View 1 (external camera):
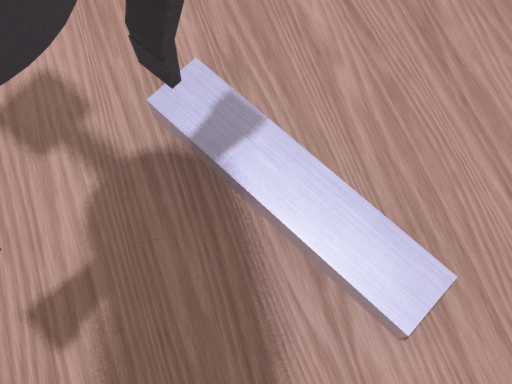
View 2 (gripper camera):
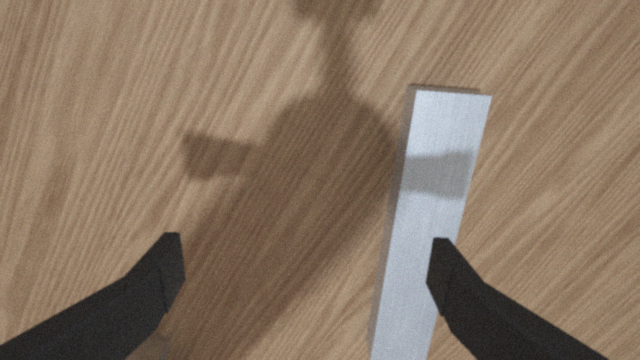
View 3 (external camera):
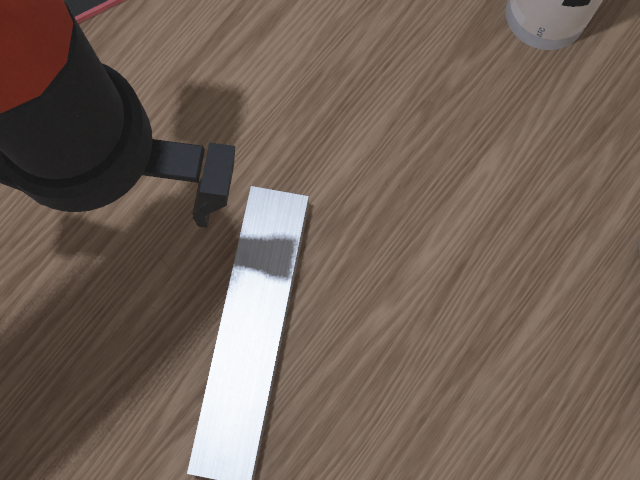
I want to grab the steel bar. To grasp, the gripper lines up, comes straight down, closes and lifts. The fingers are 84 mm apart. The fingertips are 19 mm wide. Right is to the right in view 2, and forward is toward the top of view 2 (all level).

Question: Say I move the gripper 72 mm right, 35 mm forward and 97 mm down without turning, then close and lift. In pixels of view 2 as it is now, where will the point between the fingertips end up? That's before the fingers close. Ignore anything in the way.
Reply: [437, 103]

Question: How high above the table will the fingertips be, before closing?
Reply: 10 mm

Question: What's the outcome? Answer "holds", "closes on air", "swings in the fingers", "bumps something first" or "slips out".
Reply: swings in the fingers
